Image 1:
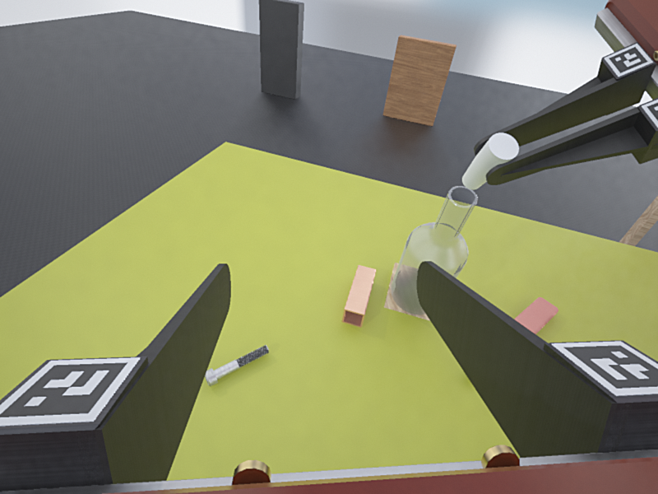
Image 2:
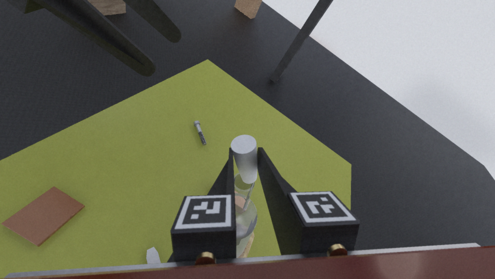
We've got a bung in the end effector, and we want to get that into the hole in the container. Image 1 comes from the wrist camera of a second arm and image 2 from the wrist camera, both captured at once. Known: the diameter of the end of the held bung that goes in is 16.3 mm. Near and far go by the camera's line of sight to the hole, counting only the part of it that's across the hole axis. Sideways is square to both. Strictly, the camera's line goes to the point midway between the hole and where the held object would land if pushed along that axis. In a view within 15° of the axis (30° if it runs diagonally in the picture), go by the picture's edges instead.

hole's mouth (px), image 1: (463, 196)
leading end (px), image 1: (471, 181)
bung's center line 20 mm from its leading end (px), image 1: (486, 165)
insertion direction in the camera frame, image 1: [-0.01, 0.54, 0.84]
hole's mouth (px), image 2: (243, 181)
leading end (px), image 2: (249, 176)
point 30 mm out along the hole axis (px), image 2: (249, 159)
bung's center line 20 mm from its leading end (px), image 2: (246, 162)
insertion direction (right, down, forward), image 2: [-0.16, 0.71, 0.69]
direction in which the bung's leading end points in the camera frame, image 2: [0.10, 0.69, 0.71]
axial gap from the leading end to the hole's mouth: 11.5 mm
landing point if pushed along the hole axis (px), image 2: (247, 184)
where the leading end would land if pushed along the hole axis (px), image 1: (465, 192)

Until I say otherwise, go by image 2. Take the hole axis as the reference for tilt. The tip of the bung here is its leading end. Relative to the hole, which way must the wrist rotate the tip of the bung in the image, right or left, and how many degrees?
Left, 14 degrees

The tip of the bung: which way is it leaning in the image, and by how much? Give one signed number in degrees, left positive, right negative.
-14°

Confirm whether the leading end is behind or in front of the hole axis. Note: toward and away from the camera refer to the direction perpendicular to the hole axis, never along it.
in front

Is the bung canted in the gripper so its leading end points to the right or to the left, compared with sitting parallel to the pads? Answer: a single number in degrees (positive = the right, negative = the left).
9

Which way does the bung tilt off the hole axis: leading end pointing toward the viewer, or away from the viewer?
away
